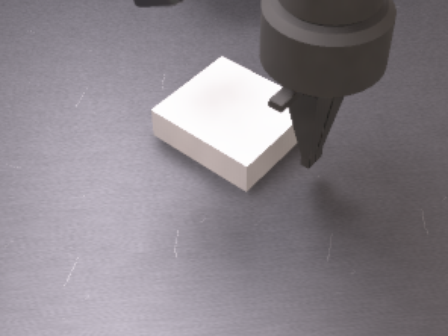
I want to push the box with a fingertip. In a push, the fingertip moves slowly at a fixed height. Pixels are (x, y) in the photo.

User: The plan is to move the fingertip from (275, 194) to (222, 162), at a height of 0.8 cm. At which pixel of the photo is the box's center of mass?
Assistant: (233, 119)

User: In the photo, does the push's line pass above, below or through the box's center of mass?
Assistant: Below it

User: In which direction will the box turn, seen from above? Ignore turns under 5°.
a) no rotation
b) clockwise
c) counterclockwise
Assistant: b
